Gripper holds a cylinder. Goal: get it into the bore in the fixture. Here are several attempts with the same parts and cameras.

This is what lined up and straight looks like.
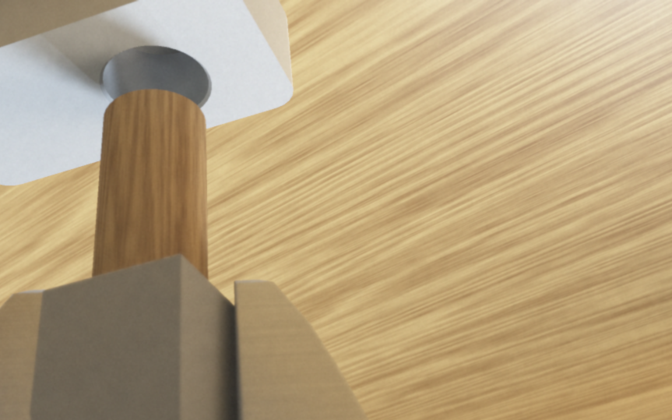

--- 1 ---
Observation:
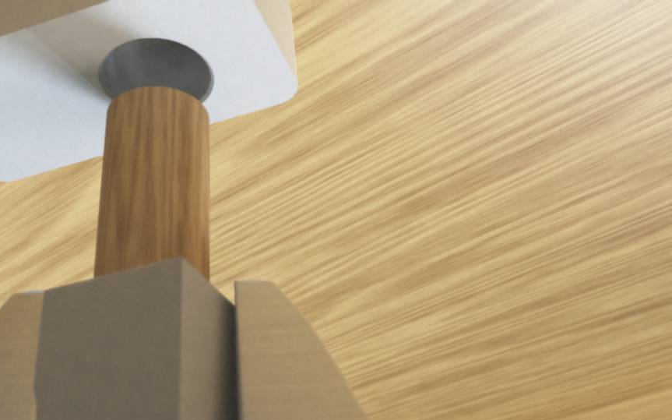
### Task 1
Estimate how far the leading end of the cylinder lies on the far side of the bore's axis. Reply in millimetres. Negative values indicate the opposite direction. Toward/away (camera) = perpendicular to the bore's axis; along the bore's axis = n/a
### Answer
3

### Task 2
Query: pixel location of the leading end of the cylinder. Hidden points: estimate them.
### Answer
(158, 119)

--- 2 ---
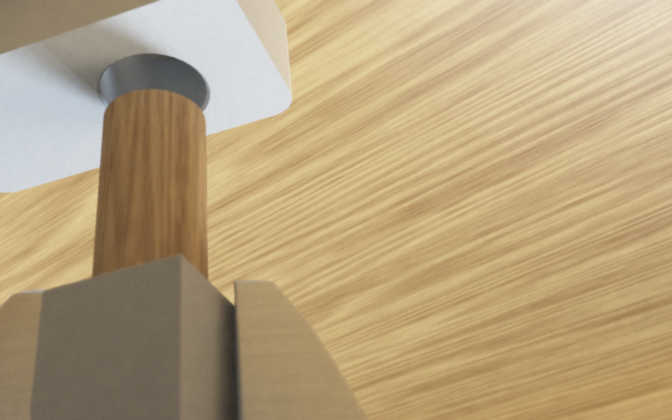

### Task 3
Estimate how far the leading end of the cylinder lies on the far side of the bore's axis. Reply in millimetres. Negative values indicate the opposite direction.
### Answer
0

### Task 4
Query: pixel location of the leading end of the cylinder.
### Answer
(155, 123)

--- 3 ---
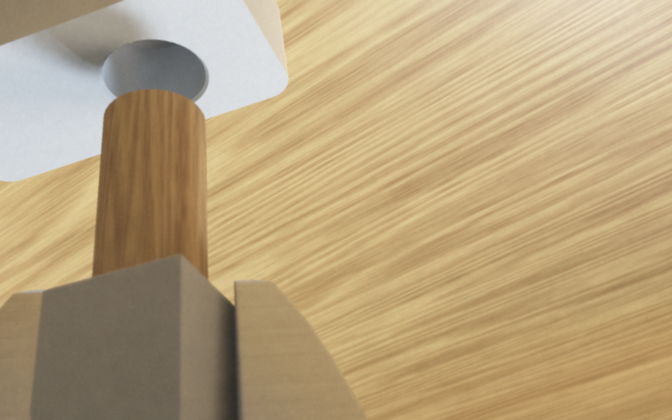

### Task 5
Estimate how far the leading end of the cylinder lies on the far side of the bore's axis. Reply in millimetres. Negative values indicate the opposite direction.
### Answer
-2

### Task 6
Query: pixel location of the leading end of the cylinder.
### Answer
(155, 123)

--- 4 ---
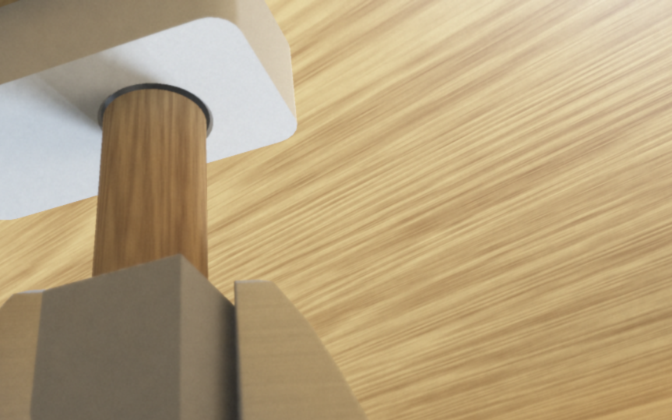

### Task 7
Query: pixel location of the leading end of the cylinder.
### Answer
(155, 123)

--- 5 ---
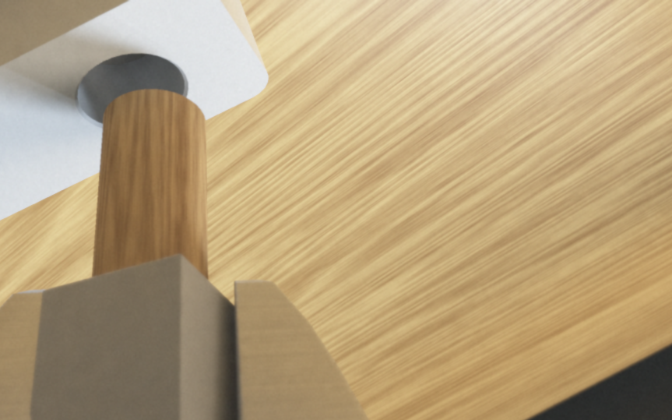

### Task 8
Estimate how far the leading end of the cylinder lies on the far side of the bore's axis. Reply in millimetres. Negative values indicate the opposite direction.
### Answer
1

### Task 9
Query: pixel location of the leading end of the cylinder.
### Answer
(155, 123)
